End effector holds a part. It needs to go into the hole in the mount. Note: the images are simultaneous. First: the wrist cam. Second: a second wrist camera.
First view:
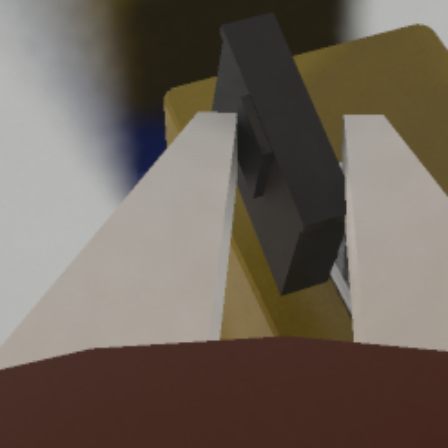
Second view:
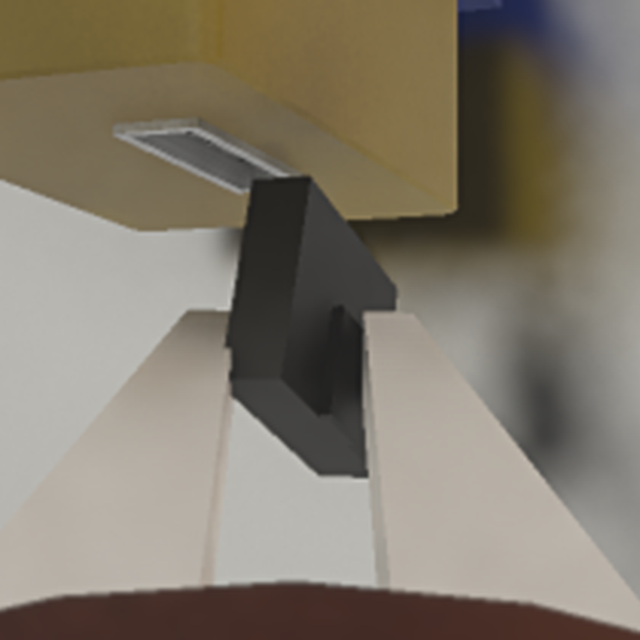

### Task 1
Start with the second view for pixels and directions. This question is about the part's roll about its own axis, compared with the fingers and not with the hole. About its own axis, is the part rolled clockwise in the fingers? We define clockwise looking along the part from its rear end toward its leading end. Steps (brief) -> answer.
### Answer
Across its leading end, its midline runs from (301, 236) to (357, 233)
Square in the fingers, that would run from (298, 231) to (359, 238)
So it's rolled about 22° counterclockwise
Final answer: no
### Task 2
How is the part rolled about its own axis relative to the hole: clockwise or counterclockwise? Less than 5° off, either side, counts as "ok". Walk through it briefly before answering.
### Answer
Across its leading end, its midline runs from (301, 236) to (357, 233)
Matched to the hole, that would run from (300, 236) to (357, 233)
So it's rolled about 0°
Final answer: ok
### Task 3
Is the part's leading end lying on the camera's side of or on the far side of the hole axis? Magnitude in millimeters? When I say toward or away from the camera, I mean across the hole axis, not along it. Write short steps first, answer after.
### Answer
The second view: leading end at (329, 234), hole at (218, 162)
The first view: leading end at (266, 198), hole at (354, 248)
Let g be the gap along the axis, d the offset away from the second view's camera, and s the offset to the right in the second view
s ≈ 12.3 mm
In the second view it looks 7.6 mm out along the axis: 0.98 g + 0.22 d - 0.01 s = 7.6
In the first view it looks 5.9 mm out along the axis: 0.64 g + 0.77 d - 0.04 s = 5.9
Solving: g = 7.4 mm, d = 2.2 mm
Final answer: 2.2 mm to the far side
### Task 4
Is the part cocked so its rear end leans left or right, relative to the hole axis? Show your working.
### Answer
Leading end at (329, 234)
20 mm back along its center line: (304, 406)
If it were straight, that would be at (326, 417)
The difference has a component of 23.2 px left
At about 9.4 px/mm, that's 23.2 / 9.4 = 2.5 mm
Its rear end leans asin(2.5 / 20) = 7° that way, so its leading end points right
Final answer: left
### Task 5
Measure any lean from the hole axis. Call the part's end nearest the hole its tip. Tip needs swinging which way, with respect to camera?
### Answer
Toward the camera.
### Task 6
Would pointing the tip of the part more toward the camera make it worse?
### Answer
No
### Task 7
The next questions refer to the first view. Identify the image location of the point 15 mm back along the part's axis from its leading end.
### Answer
(280, 144)
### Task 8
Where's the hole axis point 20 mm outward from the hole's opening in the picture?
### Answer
(360, 148)
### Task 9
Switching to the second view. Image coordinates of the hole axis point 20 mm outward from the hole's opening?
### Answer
(213, 345)
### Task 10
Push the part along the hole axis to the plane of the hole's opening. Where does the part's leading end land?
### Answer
(330, 169)
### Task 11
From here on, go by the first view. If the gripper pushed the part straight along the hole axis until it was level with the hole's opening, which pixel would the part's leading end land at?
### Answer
(266, 233)
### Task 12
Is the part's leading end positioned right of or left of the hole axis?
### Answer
left
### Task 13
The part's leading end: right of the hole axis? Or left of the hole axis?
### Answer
left
